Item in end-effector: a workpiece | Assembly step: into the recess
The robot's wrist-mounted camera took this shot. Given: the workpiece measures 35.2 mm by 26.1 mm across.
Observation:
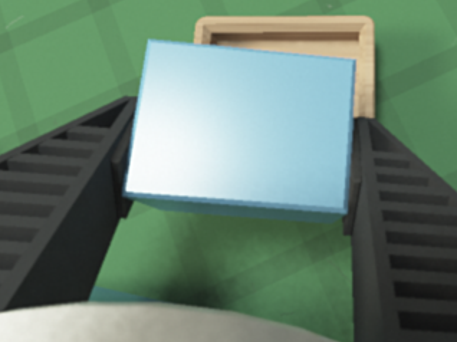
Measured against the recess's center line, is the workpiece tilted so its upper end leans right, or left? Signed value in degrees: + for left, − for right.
-9
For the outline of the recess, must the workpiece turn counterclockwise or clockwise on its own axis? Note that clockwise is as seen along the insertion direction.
Counterclockwise
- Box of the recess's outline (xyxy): [199, 29, 359, 141]
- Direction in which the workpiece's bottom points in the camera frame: [-0.08, 0.27, 0.96]
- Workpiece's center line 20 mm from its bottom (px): (248, 136)
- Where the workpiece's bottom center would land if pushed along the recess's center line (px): (258, 159)
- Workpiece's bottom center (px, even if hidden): (254, 155)
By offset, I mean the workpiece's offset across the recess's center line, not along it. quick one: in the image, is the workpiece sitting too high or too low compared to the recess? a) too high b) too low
b
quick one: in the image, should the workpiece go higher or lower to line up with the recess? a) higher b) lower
a
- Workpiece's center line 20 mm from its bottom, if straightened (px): (232, 135)
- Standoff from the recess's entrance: 4 mm
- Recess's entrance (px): (280, 83)
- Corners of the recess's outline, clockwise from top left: (209, 29), (359, 29), (358, 141), (199, 139)
